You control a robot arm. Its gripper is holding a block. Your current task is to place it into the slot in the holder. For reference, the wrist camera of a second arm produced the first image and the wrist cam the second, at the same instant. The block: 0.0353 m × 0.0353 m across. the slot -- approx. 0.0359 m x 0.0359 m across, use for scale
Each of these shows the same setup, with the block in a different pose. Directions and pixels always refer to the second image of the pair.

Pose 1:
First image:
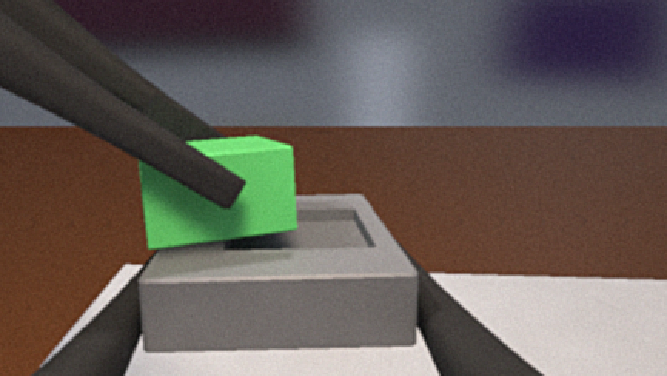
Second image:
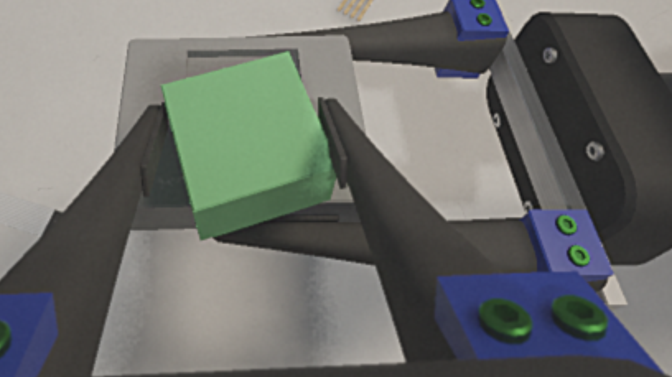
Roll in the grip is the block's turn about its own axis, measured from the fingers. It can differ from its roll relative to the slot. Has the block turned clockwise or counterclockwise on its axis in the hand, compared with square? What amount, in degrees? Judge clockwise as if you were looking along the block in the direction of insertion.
Counterclockwise, 15.5°
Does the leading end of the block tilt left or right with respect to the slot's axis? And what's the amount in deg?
Right, 1.4°
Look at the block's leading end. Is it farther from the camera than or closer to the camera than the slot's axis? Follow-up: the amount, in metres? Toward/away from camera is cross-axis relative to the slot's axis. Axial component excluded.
Closer, 0.0220 m
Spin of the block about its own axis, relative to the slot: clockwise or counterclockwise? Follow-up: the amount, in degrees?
Counterclockwise, 15.5°
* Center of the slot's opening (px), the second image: (244, 96)

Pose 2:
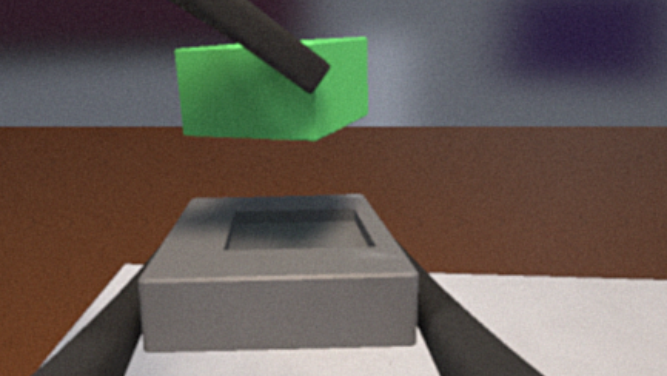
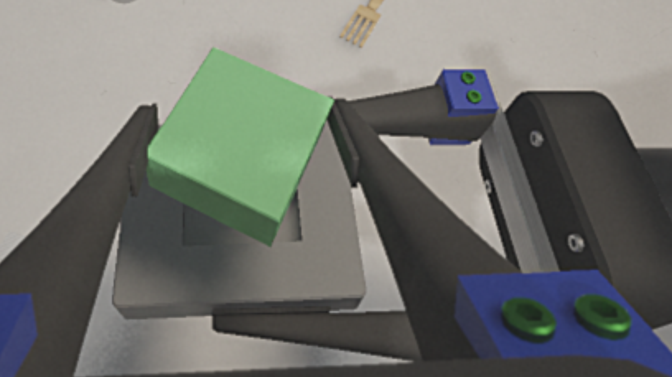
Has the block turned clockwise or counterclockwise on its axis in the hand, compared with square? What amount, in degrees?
Clockwise, 27.7°
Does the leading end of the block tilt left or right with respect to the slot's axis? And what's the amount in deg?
Left, 3.8°
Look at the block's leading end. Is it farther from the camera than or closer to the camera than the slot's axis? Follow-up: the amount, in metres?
Closer, 0.0037 m
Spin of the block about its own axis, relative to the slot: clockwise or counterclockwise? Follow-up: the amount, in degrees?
Clockwise, 27.6°
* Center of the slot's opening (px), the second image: (240, 186)

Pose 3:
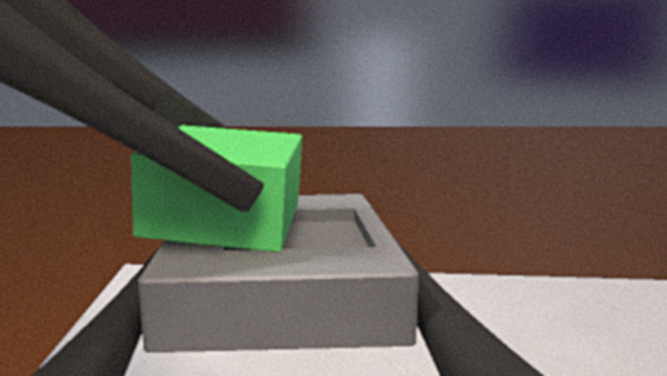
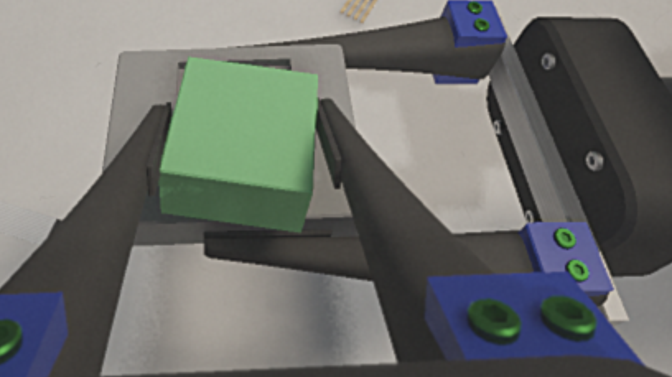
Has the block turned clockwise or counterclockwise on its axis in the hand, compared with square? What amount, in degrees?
Clockwise, 8.5°
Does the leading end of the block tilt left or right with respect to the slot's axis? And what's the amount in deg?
Left, 5.3°
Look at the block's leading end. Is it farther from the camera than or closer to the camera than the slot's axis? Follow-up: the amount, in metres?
Closer, 0.0192 m
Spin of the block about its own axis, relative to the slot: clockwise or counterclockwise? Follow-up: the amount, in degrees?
Clockwise, 8.7°
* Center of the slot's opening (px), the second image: (235, 108)

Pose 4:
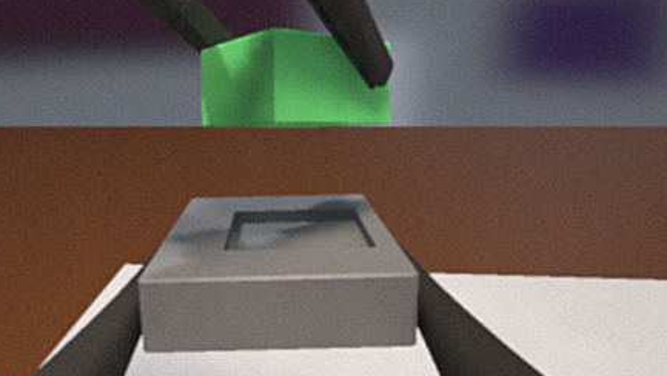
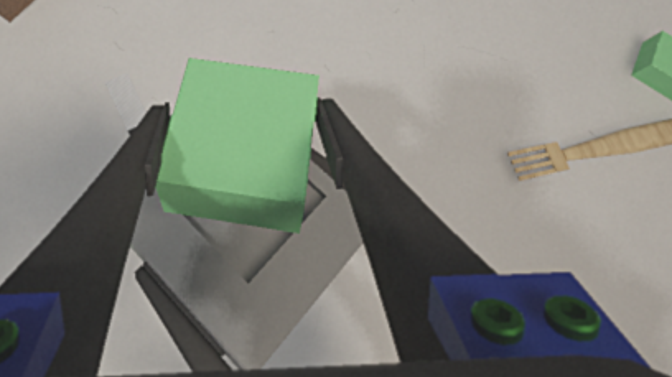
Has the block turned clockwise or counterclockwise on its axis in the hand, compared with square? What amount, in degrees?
Clockwise, 11.5°
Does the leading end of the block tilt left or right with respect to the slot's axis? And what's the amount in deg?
Right, 5.3°
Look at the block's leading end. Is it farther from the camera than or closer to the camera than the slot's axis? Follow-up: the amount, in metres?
Farther, 0.0015 m
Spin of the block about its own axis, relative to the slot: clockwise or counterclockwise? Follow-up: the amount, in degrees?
Counterclockwise, 34.1°
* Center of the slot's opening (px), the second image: (246, 196)
